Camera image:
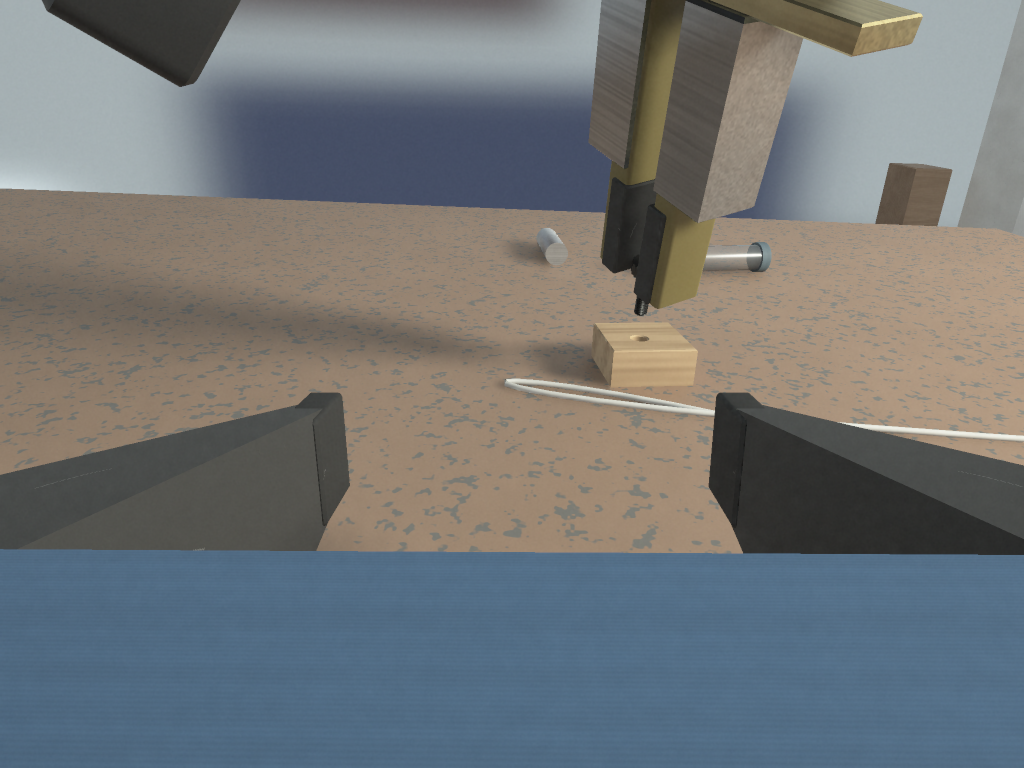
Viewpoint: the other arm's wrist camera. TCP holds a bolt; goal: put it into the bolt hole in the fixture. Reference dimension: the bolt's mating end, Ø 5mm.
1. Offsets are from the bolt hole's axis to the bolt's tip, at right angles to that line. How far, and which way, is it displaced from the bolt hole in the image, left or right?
0.7 mm left

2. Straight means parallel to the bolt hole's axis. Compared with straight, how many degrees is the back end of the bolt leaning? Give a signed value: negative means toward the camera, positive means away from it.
-21°
